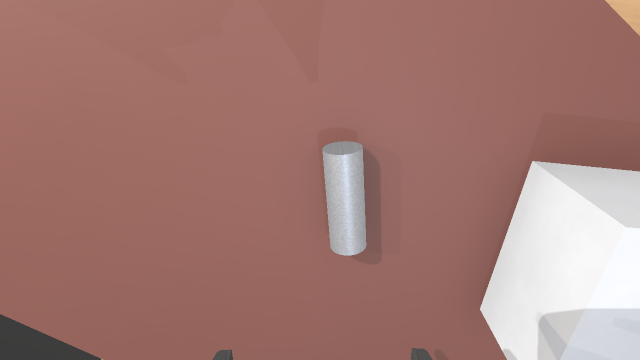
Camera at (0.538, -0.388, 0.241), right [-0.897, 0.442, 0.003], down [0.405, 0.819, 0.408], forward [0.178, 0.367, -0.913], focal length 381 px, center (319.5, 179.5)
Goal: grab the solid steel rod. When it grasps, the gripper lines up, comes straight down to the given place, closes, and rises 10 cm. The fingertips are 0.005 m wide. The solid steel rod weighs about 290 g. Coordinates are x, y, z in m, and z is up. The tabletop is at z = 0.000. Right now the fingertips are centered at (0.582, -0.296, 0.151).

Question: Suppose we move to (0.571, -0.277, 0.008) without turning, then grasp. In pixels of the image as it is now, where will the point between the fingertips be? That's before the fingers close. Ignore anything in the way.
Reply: (347, 193)

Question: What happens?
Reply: It's held firmly, and lifts cleanly.

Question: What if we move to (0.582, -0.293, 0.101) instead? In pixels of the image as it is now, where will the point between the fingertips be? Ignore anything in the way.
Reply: (323, 266)

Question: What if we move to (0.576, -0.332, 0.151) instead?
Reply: (284, 265)

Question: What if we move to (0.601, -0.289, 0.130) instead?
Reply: (284, 337)

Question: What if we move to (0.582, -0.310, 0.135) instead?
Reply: (303, 291)
